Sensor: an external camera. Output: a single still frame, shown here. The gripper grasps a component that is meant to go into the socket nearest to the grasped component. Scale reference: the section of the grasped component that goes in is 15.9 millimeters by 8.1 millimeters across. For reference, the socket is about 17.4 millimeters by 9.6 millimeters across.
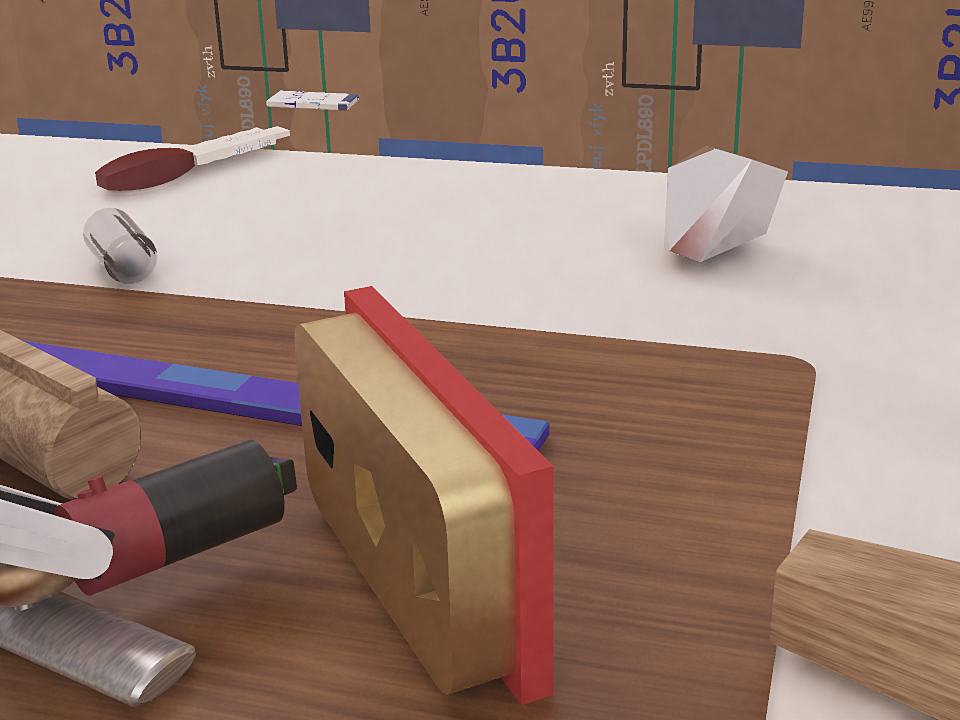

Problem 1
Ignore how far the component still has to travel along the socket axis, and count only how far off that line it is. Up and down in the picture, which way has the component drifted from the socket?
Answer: Down
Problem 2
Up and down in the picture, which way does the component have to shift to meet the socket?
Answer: Up
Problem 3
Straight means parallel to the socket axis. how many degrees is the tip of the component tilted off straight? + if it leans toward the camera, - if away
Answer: -10°
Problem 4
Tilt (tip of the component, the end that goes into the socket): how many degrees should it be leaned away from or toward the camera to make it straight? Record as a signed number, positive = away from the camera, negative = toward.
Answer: -10°
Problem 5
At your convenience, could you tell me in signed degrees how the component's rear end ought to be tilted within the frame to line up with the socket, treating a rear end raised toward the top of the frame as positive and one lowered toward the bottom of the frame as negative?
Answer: +6°
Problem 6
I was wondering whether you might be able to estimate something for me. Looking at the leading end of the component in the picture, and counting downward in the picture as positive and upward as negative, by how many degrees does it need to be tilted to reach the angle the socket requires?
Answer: +6°
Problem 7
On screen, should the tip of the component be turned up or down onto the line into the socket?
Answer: down
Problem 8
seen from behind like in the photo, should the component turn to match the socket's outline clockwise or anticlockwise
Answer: clockwise
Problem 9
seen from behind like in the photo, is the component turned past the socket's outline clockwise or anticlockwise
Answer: anticlockwise
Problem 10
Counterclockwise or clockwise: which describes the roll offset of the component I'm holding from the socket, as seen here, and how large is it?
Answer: Counterclockwise, 23°.
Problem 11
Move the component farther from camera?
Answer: No
